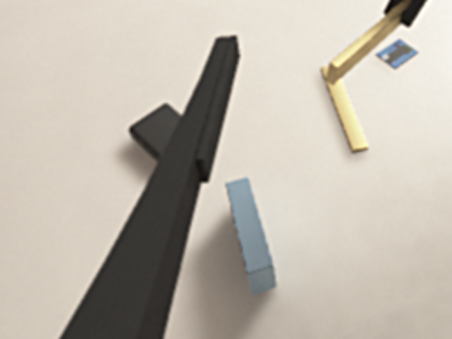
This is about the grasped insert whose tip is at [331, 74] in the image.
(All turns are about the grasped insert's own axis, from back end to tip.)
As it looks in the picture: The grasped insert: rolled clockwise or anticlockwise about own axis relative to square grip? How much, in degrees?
clockwise, 6°
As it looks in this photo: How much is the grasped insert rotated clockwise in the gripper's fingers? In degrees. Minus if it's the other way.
6
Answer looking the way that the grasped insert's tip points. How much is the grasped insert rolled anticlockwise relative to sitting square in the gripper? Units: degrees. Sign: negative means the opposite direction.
6
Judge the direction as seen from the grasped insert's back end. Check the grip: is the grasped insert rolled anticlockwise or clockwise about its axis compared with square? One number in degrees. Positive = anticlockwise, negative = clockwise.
6
